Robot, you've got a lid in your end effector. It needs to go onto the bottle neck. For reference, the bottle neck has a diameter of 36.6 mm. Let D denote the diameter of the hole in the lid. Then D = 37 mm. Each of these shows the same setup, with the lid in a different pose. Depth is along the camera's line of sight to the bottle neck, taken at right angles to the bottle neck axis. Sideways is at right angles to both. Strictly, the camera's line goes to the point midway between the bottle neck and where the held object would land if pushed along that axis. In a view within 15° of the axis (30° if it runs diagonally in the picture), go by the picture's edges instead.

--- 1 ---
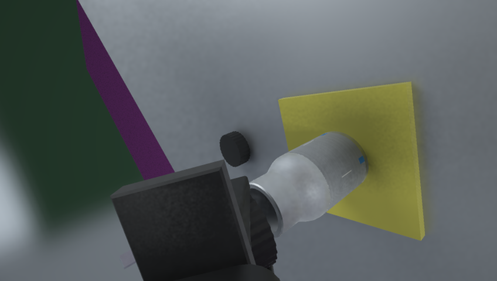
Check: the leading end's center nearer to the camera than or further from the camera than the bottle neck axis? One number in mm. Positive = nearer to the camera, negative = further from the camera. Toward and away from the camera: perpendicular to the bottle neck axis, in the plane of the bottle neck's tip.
10
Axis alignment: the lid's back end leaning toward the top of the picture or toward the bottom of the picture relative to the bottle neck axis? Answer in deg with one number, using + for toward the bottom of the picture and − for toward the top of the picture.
-6
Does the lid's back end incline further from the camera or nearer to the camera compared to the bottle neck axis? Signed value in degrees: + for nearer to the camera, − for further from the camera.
-8
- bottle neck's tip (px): (260, 210)
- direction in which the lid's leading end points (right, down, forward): [0.86, -0.30, 0.42]

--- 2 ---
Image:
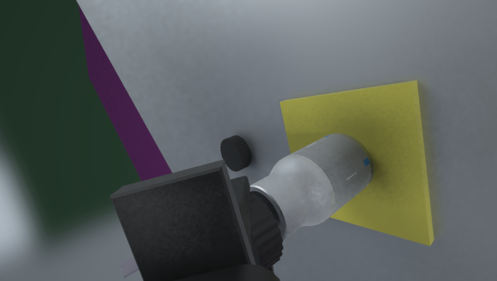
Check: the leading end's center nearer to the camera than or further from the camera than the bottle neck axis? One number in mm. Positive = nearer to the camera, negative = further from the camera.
5
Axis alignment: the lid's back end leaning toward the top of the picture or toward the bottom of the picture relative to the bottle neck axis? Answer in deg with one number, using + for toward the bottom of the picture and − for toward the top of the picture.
-2
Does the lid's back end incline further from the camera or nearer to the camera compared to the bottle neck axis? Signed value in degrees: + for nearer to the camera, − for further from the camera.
2
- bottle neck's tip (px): (262, 214)
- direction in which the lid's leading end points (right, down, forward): [0.76, -0.26, 0.60]
